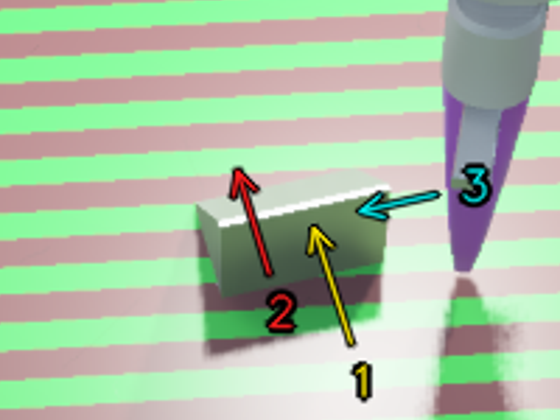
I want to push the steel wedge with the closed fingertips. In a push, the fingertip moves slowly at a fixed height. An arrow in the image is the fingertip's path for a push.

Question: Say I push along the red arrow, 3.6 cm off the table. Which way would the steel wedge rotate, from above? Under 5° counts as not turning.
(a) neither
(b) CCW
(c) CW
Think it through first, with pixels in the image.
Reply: The push goes from (269, 273) to (237, 171).
In the image, it goes mostly up.
The center of mass is at (294, 222). Projected to the push's height, it's at (294, 185).
The push's line passes left of the center of mass.
Pushing up, left of the center of mass, turns it clockwise.
Answer: c
